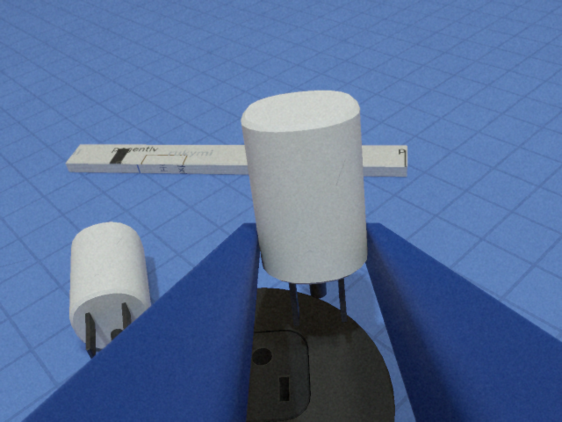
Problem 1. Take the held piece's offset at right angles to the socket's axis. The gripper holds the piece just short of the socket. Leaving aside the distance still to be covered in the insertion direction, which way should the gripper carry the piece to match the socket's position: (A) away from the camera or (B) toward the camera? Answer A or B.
B

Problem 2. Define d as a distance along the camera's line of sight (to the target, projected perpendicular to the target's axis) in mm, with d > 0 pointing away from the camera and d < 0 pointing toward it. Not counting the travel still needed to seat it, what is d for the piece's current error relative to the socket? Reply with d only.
10

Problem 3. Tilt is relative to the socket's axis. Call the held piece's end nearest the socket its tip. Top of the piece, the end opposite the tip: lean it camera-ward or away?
Camera-ward

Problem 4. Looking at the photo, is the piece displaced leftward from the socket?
No

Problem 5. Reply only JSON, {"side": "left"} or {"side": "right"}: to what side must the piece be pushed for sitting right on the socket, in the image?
{"side": "left"}

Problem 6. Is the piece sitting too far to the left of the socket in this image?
No
